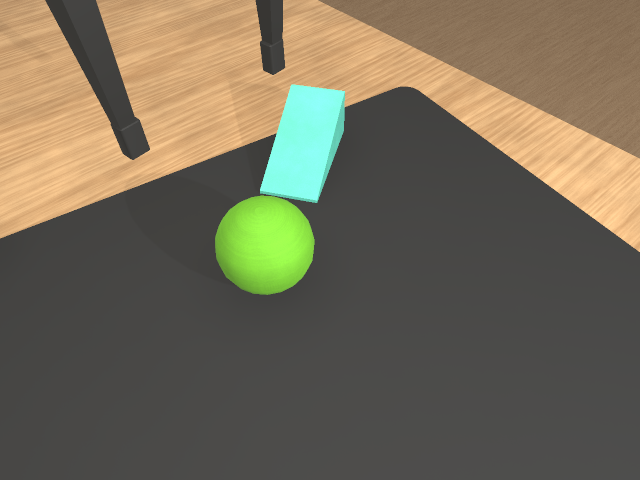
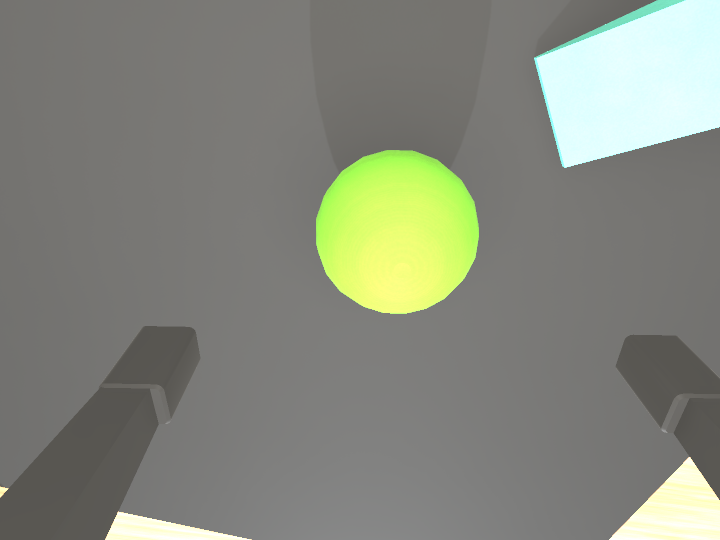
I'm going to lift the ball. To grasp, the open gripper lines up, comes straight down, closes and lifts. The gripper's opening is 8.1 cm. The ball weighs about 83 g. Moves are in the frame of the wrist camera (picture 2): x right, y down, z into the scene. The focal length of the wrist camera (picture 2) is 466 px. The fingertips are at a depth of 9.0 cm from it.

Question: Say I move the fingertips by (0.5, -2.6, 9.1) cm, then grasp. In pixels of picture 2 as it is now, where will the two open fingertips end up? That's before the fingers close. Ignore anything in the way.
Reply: (292, 239) and (501, 243)

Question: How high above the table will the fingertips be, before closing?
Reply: 3.9 cm

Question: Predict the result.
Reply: It's held firmly, and lifts cleanly.
